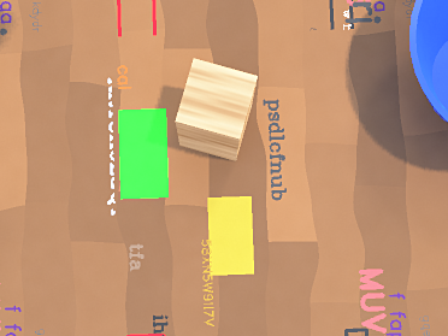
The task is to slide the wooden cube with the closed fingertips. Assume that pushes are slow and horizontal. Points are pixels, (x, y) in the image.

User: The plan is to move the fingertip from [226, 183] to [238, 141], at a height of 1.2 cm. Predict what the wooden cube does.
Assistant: It slides, and turns counterclockwise by about 30° (seen from above).

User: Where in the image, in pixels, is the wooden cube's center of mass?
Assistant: [216, 113]

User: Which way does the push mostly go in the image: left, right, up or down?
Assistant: up
